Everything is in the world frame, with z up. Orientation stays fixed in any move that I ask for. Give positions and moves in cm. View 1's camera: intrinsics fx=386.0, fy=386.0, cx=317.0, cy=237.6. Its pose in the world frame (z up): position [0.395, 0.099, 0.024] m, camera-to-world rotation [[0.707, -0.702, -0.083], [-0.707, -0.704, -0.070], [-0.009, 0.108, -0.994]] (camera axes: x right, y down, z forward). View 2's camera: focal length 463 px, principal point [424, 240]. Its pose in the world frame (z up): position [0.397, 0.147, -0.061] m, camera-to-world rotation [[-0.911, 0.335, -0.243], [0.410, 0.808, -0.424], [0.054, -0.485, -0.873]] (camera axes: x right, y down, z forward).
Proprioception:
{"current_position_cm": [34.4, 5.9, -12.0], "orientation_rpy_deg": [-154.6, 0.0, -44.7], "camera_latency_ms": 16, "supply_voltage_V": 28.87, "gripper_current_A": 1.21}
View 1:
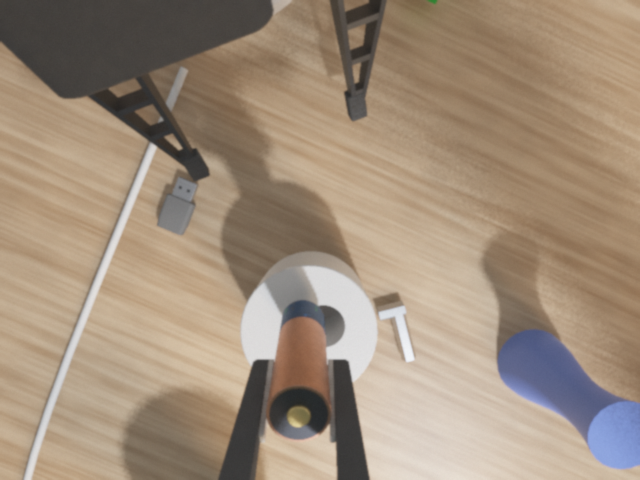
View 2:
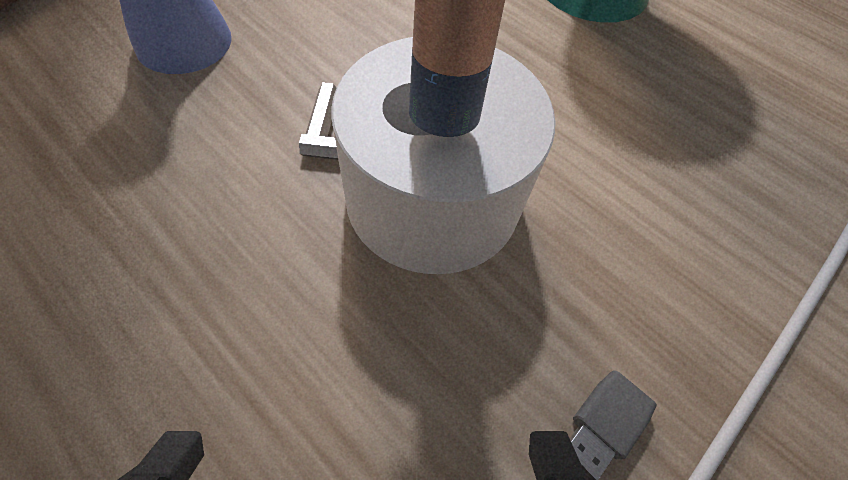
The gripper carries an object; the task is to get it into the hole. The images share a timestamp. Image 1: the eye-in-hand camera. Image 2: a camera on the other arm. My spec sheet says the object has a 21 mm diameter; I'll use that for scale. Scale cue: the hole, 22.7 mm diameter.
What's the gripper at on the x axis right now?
34.4
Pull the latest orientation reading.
[-154.6, 0.0, -44.7]
